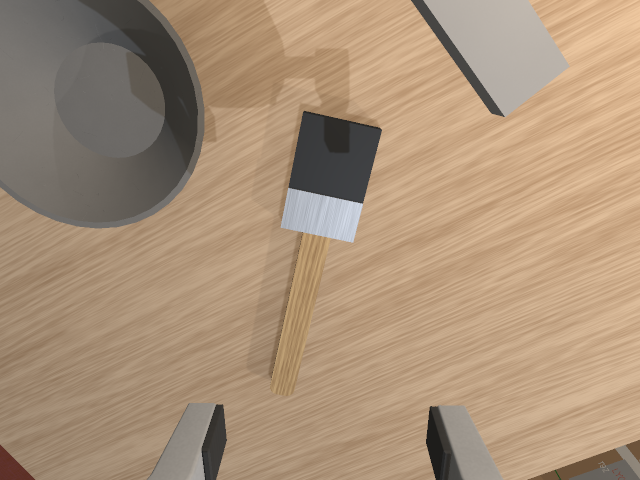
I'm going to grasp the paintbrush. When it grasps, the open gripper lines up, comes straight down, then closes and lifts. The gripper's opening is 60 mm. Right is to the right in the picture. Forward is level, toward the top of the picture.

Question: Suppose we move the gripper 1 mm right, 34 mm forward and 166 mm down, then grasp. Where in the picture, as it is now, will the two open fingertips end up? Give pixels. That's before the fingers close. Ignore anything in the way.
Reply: [279, 180] and [376, 180]

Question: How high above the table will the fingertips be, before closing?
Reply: 6 mm

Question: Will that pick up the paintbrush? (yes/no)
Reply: yes

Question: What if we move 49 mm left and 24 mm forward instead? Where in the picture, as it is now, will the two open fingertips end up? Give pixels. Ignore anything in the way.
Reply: [44, 351] and [257, 353]

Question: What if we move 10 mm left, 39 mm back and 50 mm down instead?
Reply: [233, 407] and [371, 408]

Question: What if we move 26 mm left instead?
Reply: [139, 421] and [339, 422]

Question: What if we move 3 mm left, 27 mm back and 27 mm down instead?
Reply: [238, 425] and [398, 426]
